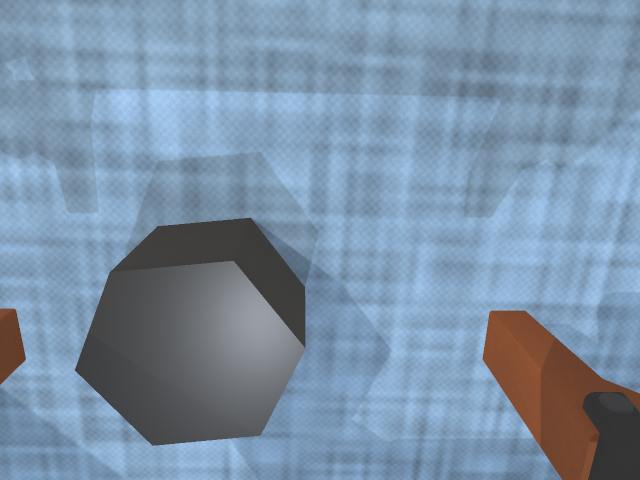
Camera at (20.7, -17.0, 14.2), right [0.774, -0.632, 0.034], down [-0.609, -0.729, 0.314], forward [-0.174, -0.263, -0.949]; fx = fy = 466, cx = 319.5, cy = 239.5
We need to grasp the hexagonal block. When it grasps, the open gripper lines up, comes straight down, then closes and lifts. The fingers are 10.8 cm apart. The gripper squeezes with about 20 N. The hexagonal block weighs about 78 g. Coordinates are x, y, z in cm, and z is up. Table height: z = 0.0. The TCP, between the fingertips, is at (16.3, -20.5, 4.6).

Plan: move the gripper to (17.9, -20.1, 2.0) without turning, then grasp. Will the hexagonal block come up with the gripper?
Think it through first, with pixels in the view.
Open fingertips: (100, 245) and (490, 248)
Their height above the table: 2.0 cm
Way in: clear.
The fingers overlap it by 1.8 cm from their tips.
They only catch its edge, so the first finger pushes it aside.
Answer: No

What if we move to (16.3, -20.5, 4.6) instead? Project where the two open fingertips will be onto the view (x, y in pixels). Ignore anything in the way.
(19, 333) and (484, 334)

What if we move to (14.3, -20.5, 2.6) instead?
(13, 341) and (400, 341)
